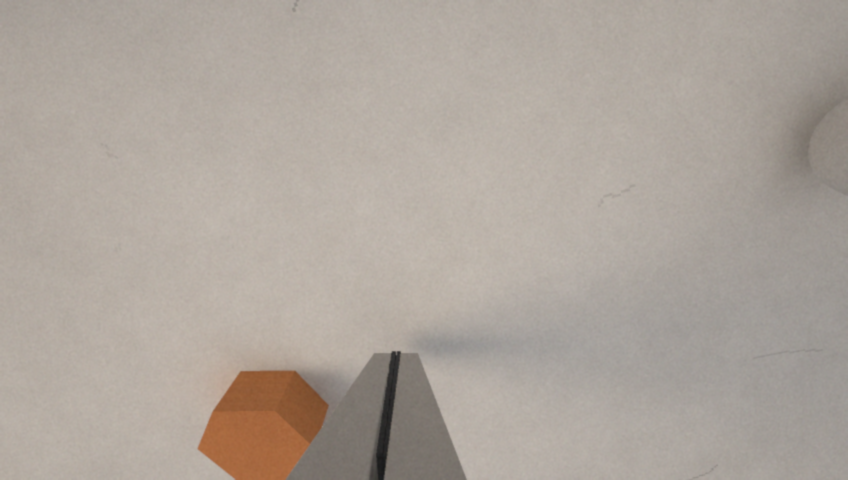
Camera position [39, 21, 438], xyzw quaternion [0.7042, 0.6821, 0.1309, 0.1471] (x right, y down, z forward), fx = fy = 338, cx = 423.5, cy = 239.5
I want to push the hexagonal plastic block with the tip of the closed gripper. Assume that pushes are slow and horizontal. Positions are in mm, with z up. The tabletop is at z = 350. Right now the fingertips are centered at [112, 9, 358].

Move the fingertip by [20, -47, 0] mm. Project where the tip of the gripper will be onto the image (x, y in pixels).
[257, 414]

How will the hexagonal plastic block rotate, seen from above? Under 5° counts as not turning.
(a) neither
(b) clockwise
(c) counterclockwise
c
